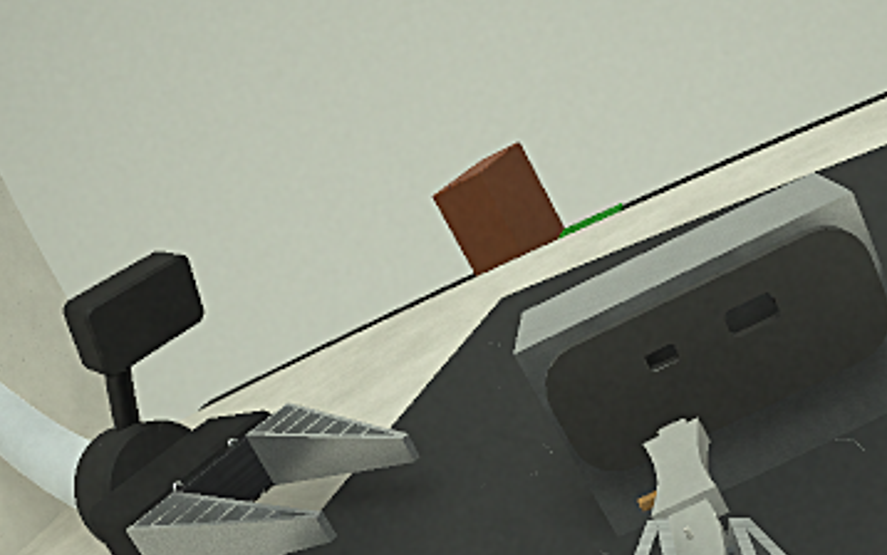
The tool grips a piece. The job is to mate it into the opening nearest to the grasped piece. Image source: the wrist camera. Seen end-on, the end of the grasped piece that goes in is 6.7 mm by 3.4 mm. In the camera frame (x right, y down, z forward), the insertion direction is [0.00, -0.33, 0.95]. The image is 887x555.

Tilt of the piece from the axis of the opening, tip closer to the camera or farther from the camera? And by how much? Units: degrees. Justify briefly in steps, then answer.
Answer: If it were straight, the piece would be seen about 26° from end-on
It's seen about 24° from end-on
Its rear end leans 26 - 24 = 2° closer to the camera, so its tip points farther from the camera
Final answer: 2 deg farther

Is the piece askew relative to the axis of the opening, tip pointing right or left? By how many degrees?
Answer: 1 deg right

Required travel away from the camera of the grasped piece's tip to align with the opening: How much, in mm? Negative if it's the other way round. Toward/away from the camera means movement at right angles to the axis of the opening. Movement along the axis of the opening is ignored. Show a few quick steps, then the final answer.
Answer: Tip at [674, 430], opening at [662, 358]
Gap along the axis ≈ 23.2 mm
Pushed straight in, it lands at [664, 390]
Its miss has a component of 31.6 px farther from the camera
Scale that way ≈ 3.84 px/mm
Offset = 31.6 / 3.84 = 8.2 mm
Final answer: -8.2
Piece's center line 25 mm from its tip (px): [684, 483]
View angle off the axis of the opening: 21 deg
